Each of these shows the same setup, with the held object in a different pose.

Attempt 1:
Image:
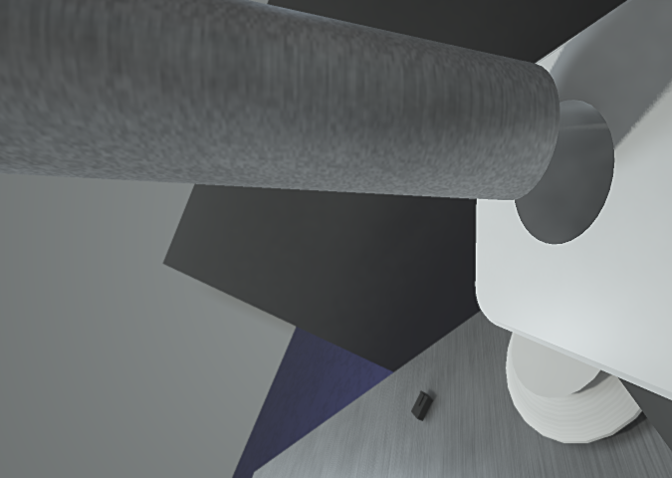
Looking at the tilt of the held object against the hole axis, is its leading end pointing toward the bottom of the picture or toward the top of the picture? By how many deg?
0 deg
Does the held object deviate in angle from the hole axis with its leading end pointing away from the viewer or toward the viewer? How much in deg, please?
0 deg

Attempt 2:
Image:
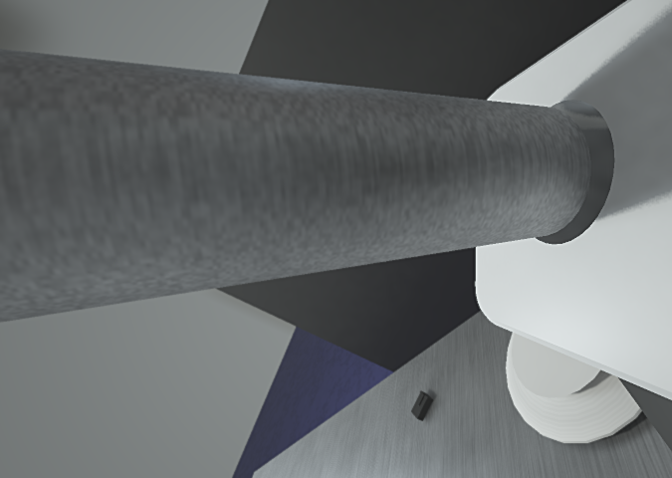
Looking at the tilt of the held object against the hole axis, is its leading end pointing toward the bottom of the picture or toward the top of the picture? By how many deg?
up, 5 deg
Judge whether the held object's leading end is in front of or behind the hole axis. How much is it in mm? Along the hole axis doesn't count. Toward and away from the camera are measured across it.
behind, 0.4 mm
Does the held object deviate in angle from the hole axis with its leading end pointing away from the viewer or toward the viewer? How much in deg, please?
away, 11 deg

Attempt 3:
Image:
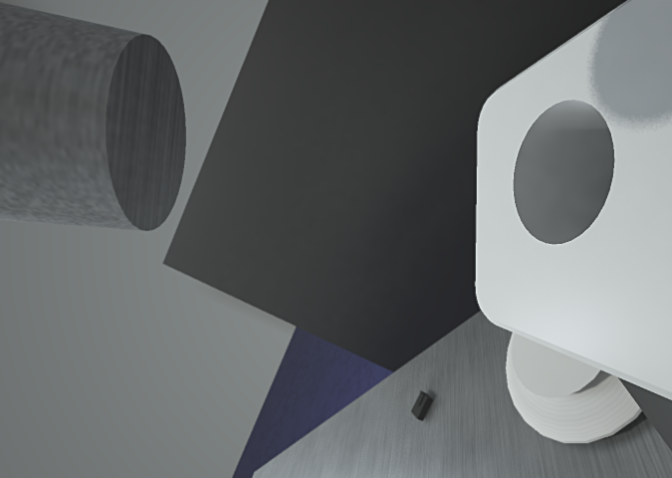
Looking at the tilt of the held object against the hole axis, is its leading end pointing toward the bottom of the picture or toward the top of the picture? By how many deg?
down, 4 deg
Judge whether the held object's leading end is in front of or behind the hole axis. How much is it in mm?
in front, 0.1 mm
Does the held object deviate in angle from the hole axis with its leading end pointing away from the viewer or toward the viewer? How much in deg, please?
toward, 4 deg

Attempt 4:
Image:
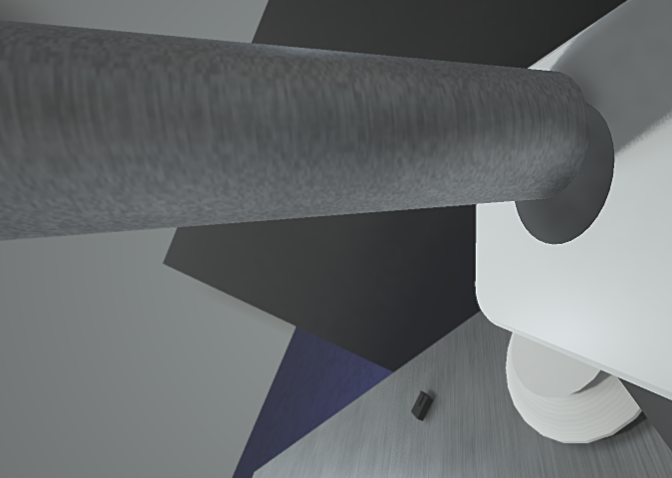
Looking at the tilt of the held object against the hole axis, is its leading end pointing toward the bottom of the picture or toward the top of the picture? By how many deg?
up, 6 deg
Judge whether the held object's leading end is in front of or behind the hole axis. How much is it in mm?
behind, 3.7 mm
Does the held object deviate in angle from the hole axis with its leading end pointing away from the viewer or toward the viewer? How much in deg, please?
away, 3 deg

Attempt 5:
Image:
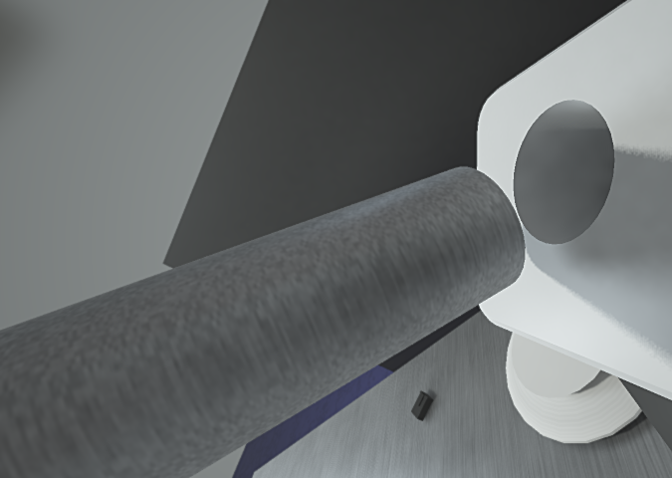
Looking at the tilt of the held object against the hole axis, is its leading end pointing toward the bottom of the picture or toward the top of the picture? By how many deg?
up, 21 deg
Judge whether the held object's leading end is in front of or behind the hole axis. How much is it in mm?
behind, 1.8 mm
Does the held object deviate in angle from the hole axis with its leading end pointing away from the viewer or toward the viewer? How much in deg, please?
away, 11 deg

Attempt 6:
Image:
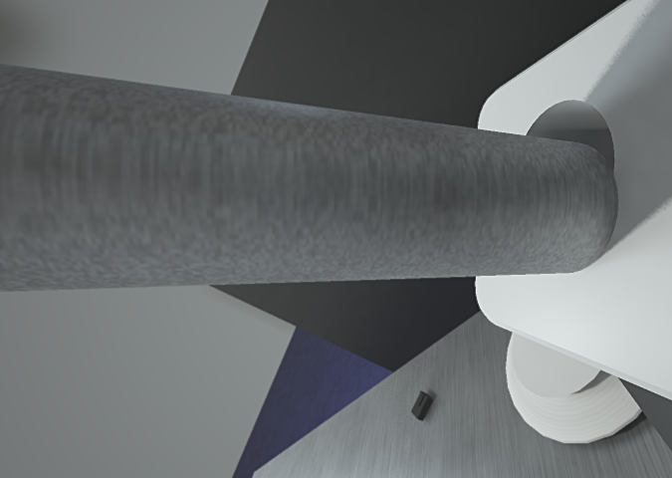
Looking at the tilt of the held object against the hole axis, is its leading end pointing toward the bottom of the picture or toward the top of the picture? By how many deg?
0 deg
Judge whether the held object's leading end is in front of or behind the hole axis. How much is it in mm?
in front, 3.1 mm
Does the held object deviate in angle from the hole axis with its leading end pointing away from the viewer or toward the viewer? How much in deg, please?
0 deg
